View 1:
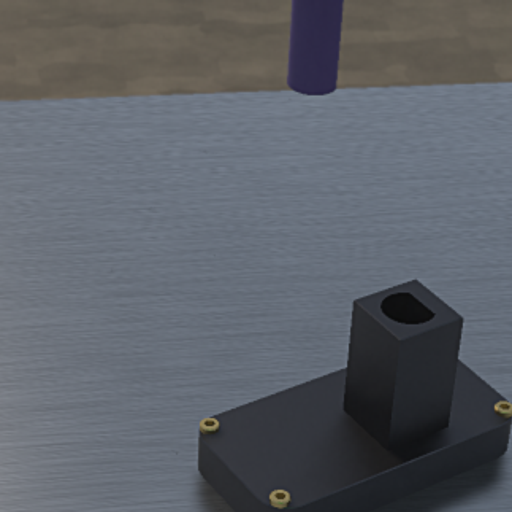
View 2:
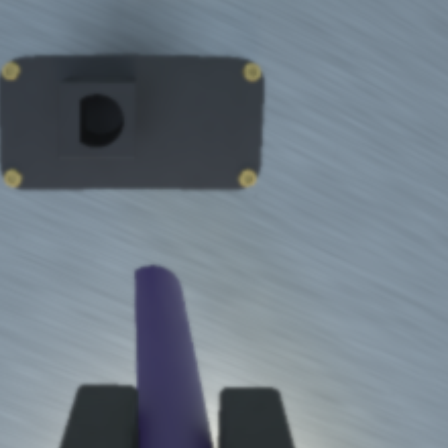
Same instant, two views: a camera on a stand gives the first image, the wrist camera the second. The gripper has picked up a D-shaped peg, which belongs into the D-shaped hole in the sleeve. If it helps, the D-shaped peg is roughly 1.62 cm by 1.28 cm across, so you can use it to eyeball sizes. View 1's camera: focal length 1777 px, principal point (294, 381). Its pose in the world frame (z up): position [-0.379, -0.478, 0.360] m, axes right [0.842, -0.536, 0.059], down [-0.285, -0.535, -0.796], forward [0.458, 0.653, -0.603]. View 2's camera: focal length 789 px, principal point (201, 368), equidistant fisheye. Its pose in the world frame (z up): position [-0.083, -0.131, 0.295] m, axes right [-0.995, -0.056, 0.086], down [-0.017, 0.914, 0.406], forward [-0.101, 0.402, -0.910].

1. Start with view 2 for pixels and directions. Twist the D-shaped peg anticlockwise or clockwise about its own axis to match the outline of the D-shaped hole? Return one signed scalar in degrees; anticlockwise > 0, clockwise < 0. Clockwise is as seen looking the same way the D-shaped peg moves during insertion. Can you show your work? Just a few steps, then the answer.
Across its tip, its midline runs from (128, 294) to (176, 294)
Matched to the D-shaped hole, that would run from (128, 294) to (176, 294)
So it's rolled about 0°
=> 0

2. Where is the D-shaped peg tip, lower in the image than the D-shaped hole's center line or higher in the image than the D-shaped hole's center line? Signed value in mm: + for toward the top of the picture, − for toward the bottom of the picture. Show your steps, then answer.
Tip at (152, 294), D-shaped hole at (96, 121)
Gap along the axis ≈ 68.6 mm
Pushed straight in, it lands at (146, 231)
Its miss has a component of 112.5 px toward the bottom of the picture
Scale that way ≈ 2.87 px/mm
Offset = 112.5 / 2.87 = 39.2 mm
=> -39.2

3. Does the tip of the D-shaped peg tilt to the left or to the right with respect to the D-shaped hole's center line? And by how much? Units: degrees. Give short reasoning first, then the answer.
Tip at (152, 294)
50 mm back along its center line: (158, 371)
If it were straight, that would be at (158, 371)
The difference has a component of 0.0 px to the right
At about 4.83 px/mm, that's 0.0 / 4.83 = 0.0 mm
Its back end leans asin(0.0 / 50) = 0° that way
=> 0°

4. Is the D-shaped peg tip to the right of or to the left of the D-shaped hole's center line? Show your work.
Tip at (152, 294), D-shaped hole at (96, 121)
Gap along the axis ≈ 68.6 mm
Pushed straight in, it lands at (146, 231)
Its miss has a component of 47.4 px to the right
Scale that way ≈ 2.93 px/mm
Offset = 47.4 / 2.93 = 16.2 mm
=> right
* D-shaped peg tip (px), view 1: (312, 83)
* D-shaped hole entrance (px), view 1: (408, 308)
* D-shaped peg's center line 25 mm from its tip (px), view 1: (317, 10)
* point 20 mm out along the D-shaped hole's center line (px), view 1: (414, 257)
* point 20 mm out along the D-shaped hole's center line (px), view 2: (93, 127)
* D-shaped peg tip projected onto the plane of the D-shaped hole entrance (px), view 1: (299, 265)

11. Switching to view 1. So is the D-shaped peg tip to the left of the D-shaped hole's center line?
yes

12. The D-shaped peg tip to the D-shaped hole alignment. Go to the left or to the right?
right
